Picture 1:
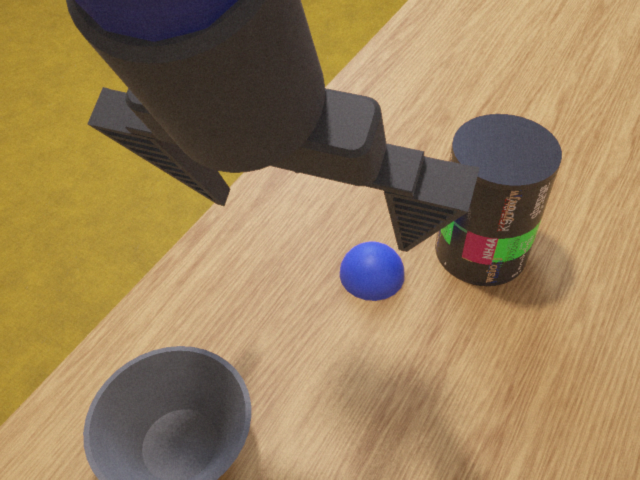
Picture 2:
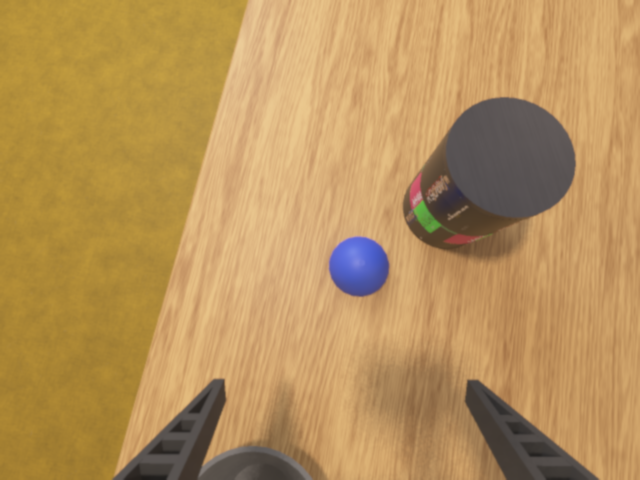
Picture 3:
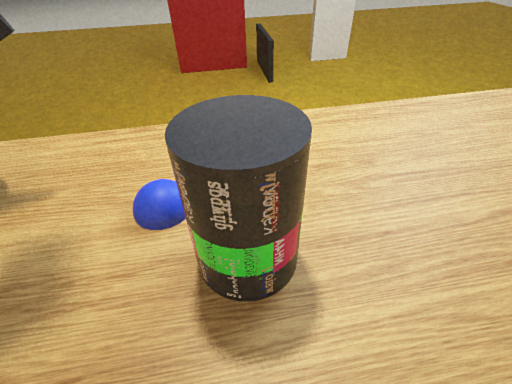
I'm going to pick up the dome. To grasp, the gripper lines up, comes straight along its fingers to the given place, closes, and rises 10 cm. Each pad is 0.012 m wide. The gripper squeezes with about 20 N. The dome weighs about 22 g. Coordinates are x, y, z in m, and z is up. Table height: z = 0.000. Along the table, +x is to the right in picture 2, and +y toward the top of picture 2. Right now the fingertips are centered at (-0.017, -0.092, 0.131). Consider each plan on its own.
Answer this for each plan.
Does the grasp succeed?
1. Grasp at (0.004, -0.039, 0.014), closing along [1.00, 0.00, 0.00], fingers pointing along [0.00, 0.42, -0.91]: No
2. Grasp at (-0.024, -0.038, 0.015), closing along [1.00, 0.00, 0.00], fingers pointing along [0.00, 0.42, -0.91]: No
